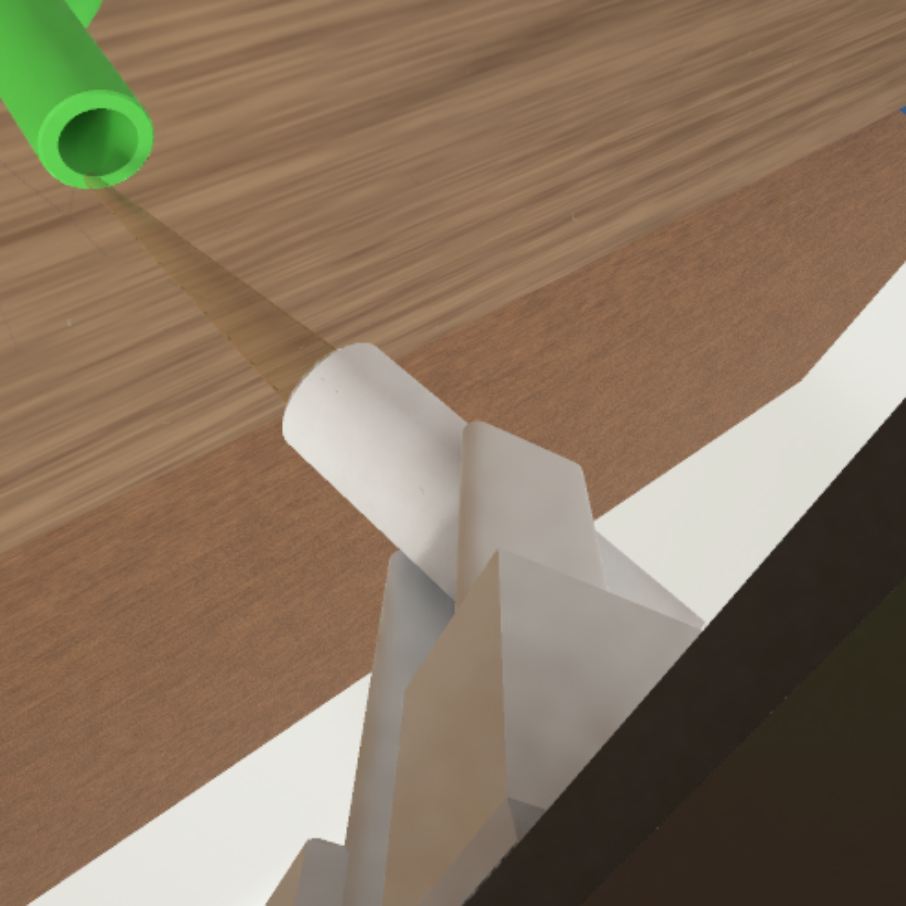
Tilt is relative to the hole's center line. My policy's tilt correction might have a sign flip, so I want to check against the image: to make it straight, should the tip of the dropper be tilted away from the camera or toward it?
The tip should be tilted toward the camera.
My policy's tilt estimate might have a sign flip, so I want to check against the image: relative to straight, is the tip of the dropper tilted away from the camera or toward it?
The tip is tilted away from the camera.
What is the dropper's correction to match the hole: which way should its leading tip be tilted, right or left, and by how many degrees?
Right, 11 degrees
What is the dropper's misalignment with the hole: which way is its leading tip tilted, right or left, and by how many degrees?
Left, 11 degrees
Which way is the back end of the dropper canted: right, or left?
It's canted right.
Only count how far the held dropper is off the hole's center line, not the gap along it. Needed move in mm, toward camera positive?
3.3 mm
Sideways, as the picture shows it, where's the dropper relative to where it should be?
Too far left
